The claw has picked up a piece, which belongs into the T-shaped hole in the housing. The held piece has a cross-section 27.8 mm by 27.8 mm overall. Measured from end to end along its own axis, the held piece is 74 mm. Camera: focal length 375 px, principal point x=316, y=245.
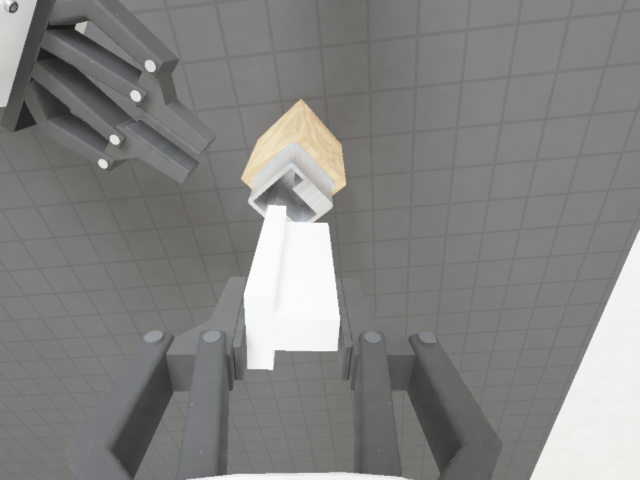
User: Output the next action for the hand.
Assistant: Swing the piece's rear end 8° away from the camera, pivoting on its tip. Turn it 46° clockwise, as seen from its rear end. Move the piece 5.9 mm left. Then slide it straight in.

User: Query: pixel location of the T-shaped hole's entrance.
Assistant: x=290, y=203

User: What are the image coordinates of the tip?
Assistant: x=298, y=234

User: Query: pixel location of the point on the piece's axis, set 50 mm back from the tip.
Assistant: x=294, y=291

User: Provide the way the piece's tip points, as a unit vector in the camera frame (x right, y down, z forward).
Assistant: [-0.02, -0.44, 0.90]

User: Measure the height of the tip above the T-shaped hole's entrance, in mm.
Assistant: 30.4 mm

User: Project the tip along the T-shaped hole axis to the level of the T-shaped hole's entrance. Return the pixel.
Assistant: x=301, y=204

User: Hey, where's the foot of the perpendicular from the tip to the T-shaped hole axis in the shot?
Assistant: x=285, y=233

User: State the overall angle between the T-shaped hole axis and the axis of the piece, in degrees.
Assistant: 8°
